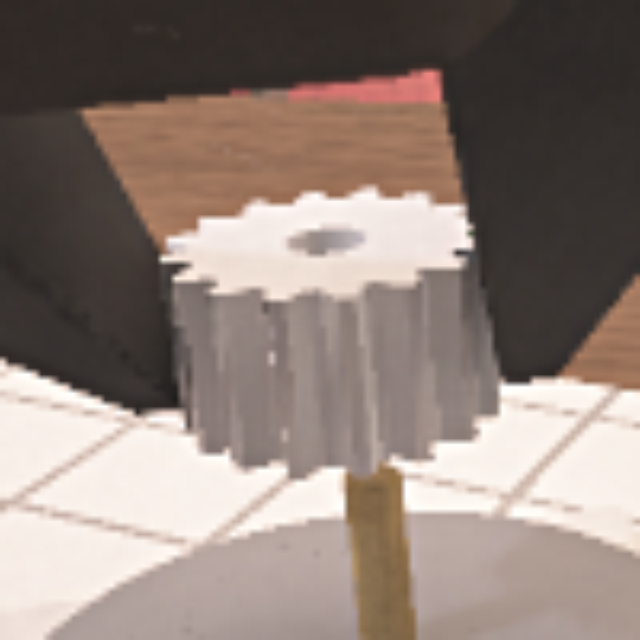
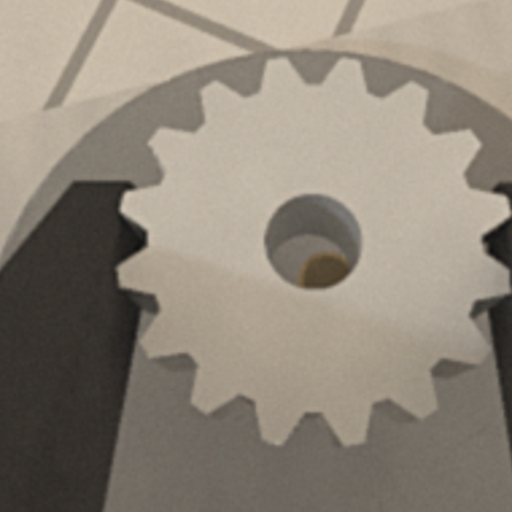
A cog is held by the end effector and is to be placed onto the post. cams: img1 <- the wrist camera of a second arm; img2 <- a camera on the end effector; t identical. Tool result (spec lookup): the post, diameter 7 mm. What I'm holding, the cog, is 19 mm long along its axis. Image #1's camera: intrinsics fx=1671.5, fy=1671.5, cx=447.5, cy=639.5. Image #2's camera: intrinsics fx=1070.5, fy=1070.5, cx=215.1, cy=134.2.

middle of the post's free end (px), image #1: [371, 472]
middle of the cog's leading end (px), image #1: [343, 408]
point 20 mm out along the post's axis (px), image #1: [354, 307]
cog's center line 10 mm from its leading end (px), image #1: [335, 324]
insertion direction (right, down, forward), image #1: [0.07, 0.85, 0.52]
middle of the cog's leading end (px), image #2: [308, 275]
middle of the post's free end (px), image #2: [327, 280]
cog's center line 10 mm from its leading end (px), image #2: [310, 259]
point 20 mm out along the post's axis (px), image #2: [334, 248]
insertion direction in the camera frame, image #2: [0.07, 0.28, 0.96]
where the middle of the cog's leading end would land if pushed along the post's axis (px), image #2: [307, 287]
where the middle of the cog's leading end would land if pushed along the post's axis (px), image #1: [351, 476]
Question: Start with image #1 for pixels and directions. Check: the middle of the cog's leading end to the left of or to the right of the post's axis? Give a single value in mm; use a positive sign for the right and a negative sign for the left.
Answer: -2.4
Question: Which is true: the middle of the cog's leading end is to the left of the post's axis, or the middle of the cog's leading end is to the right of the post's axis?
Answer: left
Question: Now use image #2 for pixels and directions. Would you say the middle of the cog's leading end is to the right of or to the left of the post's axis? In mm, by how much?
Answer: 2.3 mm left
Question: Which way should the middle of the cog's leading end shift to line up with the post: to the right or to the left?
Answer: right
